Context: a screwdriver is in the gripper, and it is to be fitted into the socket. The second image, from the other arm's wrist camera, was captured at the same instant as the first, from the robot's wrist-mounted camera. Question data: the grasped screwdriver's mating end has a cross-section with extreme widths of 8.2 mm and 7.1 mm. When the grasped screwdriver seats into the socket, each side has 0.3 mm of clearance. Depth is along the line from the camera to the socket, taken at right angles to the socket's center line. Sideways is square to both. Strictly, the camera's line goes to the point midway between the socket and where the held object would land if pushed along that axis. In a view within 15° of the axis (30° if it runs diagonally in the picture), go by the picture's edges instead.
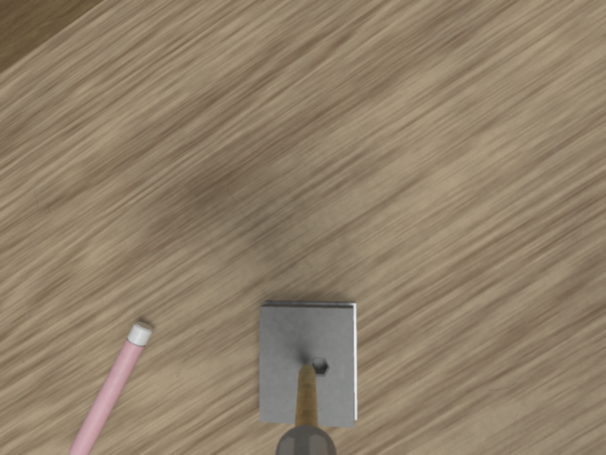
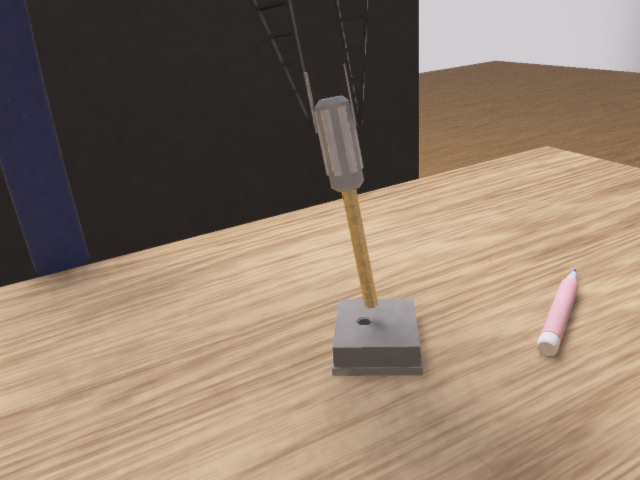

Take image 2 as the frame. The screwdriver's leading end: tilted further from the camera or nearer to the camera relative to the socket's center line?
nearer
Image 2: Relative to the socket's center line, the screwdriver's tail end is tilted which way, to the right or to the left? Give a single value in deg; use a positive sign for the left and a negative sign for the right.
+8
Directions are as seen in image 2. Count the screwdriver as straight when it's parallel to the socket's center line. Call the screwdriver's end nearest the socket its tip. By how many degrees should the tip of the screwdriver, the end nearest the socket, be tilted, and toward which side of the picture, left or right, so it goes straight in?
8° to the left
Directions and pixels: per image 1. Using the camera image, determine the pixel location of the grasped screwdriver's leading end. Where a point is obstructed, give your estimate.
[307, 371]
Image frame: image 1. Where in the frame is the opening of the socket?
[319, 366]
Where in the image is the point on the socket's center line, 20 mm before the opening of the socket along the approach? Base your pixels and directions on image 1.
[314, 378]
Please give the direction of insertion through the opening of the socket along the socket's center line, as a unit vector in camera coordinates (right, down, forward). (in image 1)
[0.16, 0.06, 0.99]
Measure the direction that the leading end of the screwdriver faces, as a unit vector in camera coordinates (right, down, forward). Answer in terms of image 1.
[0.01, 0.01, 1.00]
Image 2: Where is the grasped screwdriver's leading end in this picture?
[371, 305]
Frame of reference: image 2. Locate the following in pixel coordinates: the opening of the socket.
[364, 320]
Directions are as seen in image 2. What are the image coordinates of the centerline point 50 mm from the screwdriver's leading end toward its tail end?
[356, 227]
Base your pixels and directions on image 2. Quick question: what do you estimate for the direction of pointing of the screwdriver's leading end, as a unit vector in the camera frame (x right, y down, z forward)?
[0.20, 0.94, 0.28]
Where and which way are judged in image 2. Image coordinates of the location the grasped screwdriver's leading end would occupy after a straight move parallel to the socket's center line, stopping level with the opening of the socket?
[372, 321]
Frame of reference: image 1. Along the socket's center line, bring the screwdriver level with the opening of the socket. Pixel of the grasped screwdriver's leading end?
[310, 365]
